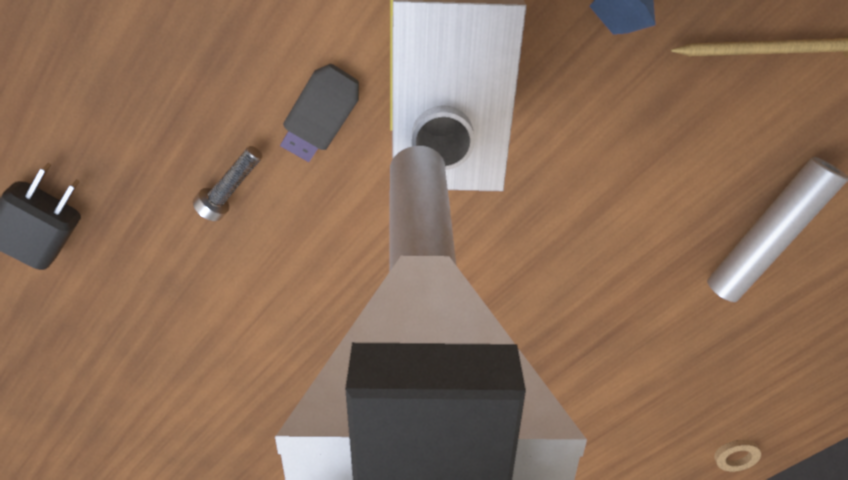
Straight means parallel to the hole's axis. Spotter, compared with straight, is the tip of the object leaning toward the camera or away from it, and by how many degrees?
Toward the camera, 7°
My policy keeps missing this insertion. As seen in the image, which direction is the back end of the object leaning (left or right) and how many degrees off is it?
Right, 2 degrees
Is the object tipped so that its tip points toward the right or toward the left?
Its tip points toward the left.
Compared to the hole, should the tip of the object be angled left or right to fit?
Right.
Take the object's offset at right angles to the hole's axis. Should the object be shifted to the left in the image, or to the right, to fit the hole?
It should be shifted to the right.
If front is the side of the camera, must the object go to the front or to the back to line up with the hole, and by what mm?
To the front, 4 mm.
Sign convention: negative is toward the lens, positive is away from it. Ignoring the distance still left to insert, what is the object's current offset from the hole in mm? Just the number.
4
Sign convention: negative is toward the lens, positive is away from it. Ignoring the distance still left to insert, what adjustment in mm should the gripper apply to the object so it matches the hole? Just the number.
-4
